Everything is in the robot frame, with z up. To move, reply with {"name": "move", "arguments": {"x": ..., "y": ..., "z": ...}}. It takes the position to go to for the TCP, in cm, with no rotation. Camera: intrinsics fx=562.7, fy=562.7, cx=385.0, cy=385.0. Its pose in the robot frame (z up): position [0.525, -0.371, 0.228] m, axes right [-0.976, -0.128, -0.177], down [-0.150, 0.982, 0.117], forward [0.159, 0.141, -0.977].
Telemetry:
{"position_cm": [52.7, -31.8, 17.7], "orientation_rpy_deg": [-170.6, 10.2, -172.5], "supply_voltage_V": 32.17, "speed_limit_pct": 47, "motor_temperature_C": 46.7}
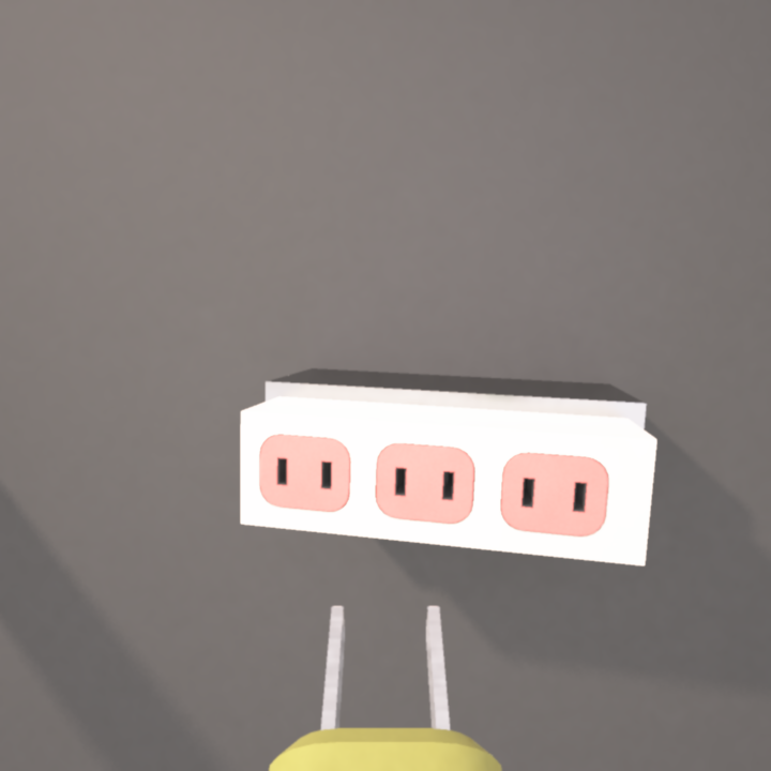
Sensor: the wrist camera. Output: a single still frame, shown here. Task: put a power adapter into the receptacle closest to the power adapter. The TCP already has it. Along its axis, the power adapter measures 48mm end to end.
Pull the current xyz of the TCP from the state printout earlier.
[52.7, -31.8, 17.7]
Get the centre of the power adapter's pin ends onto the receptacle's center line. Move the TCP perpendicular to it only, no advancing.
{"name": "move", "arguments": {"x": 52.9, "y": -31.5, "z": 17.7}}
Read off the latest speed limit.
47%
